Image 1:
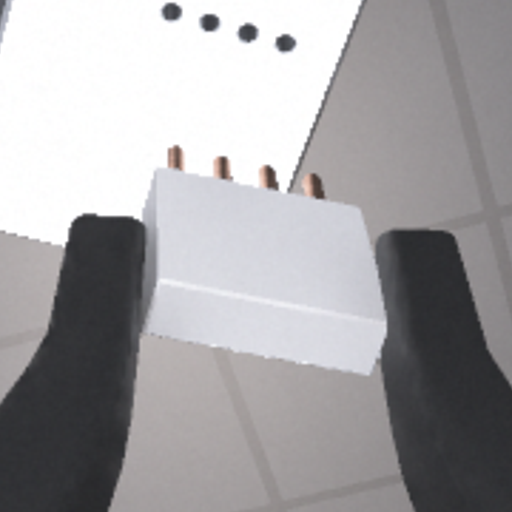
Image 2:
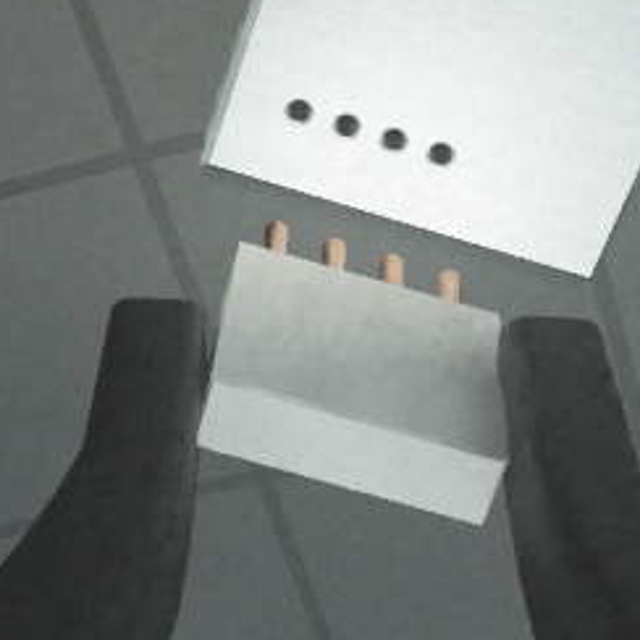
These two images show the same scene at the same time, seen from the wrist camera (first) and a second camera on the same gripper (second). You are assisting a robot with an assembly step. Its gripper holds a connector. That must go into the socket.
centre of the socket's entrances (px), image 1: [229, 28]
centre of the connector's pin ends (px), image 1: [244, 167]
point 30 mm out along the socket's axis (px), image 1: [238, 148]
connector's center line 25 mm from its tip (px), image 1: [265, 315]
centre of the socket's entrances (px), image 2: [370, 133]
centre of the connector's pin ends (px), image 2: [362, 256]
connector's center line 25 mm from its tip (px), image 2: [349, 435]
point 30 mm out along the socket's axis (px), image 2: [370, 290]
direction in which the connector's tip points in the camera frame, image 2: [0.10, -0.39, 0.91]
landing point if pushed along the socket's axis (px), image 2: [364, 108]
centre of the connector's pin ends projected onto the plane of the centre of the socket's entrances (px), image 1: [234, 49]
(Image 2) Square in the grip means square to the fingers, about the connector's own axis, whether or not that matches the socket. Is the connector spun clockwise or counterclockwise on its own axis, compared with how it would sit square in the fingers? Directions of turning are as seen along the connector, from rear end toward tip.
clockwise
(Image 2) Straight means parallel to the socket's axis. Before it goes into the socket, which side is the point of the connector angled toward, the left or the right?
It's angled toward the right.
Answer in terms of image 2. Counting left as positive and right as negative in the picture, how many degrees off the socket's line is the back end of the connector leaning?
2°
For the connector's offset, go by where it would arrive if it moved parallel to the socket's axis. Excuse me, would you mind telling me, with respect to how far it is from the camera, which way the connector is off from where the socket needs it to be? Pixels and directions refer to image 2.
Too near the camera
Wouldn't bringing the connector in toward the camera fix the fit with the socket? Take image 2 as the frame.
No
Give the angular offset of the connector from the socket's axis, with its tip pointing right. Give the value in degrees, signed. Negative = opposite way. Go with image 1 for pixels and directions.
-2
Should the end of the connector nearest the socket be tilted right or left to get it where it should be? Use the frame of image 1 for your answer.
right
